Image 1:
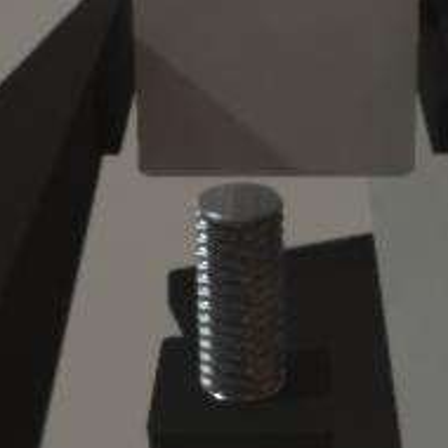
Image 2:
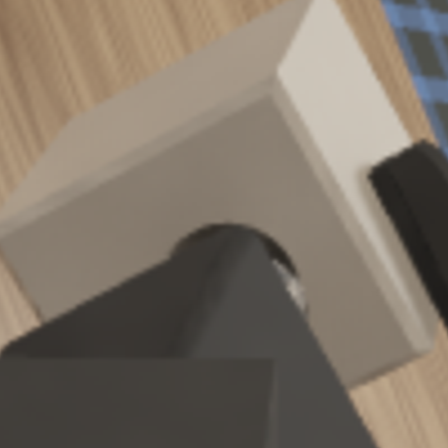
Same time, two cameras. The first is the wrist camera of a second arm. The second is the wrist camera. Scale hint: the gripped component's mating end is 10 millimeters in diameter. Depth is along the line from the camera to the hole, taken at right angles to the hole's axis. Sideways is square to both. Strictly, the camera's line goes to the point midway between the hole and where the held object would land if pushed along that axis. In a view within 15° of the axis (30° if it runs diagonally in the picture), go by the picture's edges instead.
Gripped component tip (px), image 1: (238,198)
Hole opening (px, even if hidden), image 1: (258,140)
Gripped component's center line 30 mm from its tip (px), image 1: (244,437)
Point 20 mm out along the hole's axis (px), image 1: (259,309)
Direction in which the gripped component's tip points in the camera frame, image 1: [-0.02, -0.96, -0.29]
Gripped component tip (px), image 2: (246,312)
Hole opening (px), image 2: (230,291)
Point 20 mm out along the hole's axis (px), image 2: (190,382)
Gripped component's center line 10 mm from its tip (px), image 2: (224,354)
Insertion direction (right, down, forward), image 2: [0.11, -0.43, 0.90]
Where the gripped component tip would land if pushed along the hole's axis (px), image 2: (257,284)
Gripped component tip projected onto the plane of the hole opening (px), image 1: (237,141)

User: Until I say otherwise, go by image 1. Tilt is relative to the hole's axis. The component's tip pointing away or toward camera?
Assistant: toward

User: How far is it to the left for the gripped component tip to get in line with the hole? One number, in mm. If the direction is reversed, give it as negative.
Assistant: -2.2

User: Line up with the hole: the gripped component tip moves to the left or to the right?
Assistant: Right

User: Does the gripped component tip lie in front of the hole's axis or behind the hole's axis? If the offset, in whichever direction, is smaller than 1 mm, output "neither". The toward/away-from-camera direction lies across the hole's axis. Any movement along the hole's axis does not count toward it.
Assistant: neither
